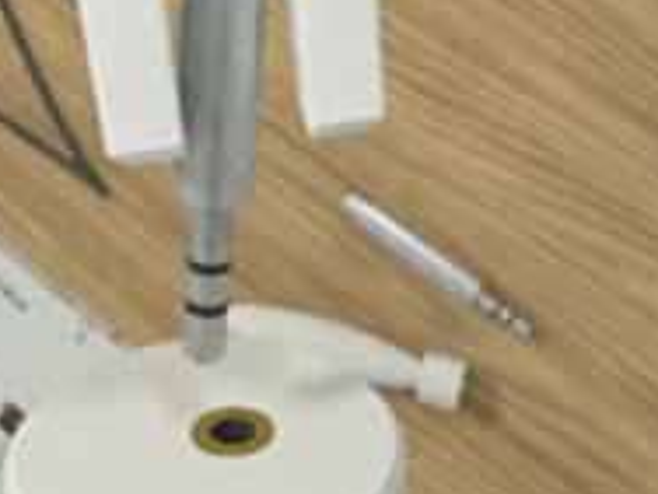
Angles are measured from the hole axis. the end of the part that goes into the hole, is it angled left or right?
left

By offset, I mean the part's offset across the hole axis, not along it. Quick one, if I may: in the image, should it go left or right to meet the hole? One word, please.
right

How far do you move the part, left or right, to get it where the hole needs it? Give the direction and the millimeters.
2.1 mm right

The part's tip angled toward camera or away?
toward

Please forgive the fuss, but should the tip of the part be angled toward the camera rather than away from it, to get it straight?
No
